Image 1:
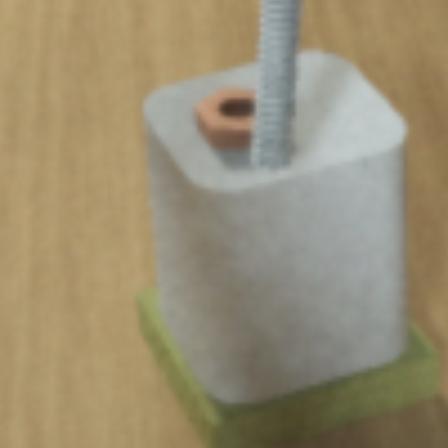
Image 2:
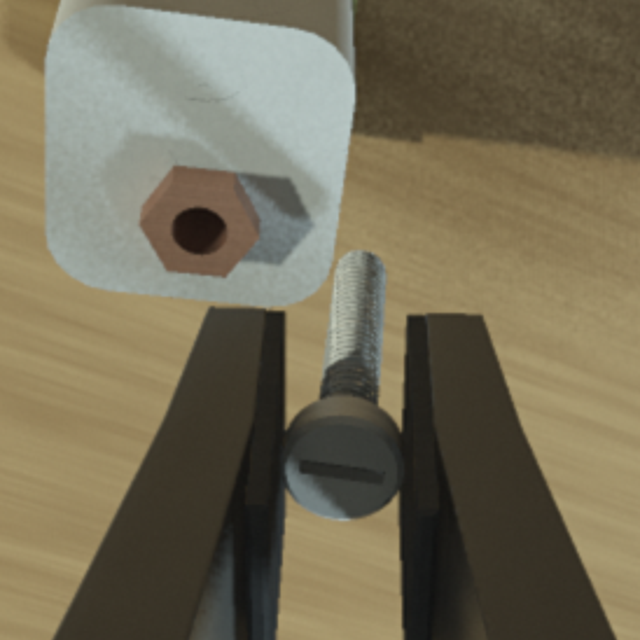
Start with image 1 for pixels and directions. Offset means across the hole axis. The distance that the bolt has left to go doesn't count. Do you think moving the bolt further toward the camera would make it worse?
Yes
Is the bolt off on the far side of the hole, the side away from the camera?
No
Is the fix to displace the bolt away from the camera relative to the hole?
Yes
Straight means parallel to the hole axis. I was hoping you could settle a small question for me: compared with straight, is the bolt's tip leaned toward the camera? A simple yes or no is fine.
Yes
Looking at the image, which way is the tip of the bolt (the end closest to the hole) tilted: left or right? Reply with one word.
left
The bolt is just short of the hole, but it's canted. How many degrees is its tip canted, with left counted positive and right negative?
+6.2°
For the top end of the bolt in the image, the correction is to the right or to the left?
left
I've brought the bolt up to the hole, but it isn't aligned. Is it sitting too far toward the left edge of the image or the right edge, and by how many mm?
The right edge, 4.5 mm
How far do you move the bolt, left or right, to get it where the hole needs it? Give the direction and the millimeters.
4.5 mm left
